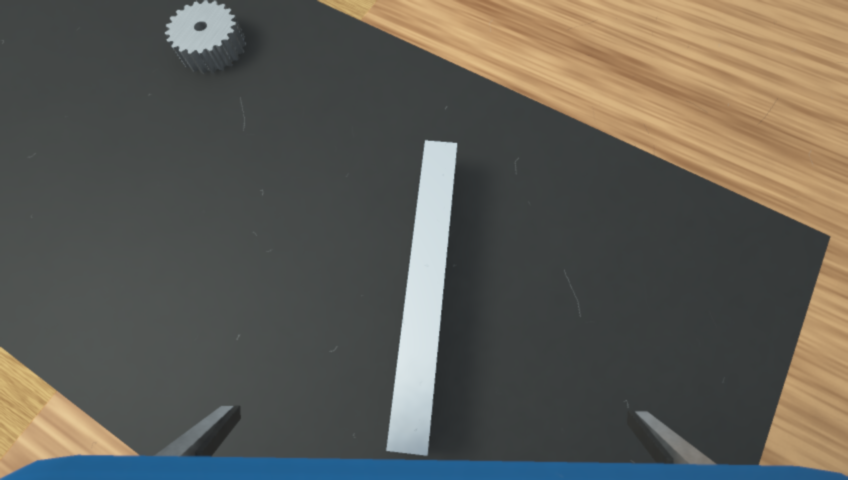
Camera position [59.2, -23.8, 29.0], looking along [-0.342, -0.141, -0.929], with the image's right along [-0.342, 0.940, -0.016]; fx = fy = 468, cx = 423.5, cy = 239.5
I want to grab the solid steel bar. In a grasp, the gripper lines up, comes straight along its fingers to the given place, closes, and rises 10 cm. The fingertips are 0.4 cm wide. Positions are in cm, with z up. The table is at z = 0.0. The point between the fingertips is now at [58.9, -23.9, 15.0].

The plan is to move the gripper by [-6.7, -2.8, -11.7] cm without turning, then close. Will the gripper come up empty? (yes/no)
yes

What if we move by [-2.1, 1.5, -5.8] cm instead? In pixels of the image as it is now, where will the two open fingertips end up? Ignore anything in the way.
[351, 378] and [617, 381]

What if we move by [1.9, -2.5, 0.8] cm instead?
[107, 449] and [525, 456]

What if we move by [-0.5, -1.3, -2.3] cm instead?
[240, 386] and [564, 390]

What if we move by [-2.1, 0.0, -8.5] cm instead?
[331, 371] and [564, 373]

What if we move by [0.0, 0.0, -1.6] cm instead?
[260, 413] and [606, 417]
